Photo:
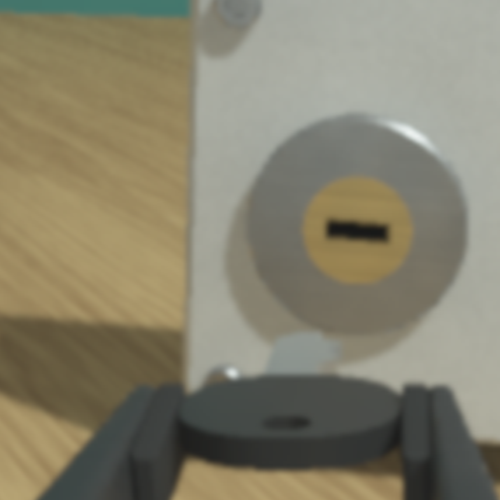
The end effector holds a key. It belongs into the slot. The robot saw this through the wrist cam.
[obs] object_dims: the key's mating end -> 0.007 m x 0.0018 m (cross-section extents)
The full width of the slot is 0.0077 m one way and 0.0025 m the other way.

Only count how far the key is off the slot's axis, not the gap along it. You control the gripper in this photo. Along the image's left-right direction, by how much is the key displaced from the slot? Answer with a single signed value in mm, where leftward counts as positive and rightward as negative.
+3.2 mm

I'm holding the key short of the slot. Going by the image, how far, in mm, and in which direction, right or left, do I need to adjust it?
3.2 mm, right

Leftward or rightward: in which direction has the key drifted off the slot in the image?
Leftward

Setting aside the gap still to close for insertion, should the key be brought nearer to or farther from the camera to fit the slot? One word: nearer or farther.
nearer

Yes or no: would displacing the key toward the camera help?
Yes

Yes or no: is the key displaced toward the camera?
No

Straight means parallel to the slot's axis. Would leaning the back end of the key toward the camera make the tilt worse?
Yes

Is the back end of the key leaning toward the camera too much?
Yes

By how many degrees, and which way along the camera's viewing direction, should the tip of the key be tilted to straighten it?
5° toward the camera
